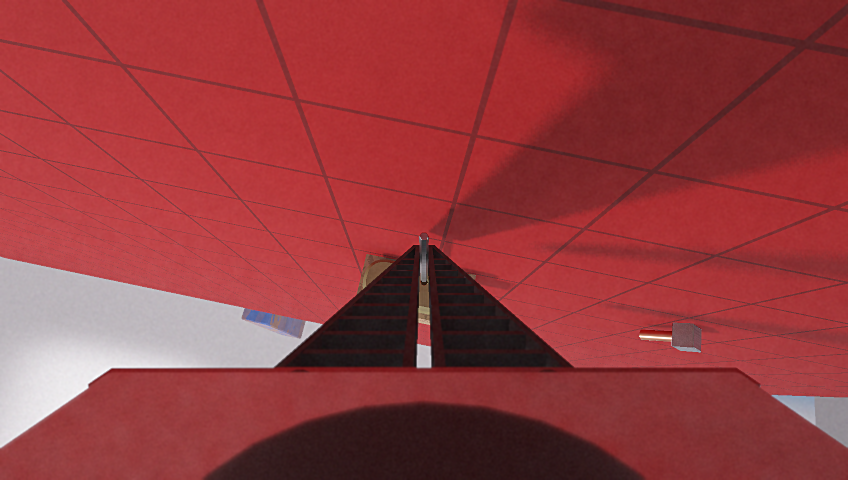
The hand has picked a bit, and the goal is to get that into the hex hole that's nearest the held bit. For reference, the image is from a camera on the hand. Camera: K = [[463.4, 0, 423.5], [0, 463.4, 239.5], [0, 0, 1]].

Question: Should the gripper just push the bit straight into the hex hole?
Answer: No. Roll the bit 11° clockwise, as seen from its tail end. Move the bit 1 mm toward the top of the picture. Then guide it straight in.
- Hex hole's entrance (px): (424, 281)
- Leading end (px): (424, 278)
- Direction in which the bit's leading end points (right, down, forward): [0.00, 0.30, 0.95]
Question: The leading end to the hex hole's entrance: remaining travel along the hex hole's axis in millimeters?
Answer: Unclear when looking along the axis: roughly 0 to 23 mm. A side view would settle it.
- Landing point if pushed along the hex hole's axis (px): (424, 283)
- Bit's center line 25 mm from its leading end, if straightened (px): (424, 266)
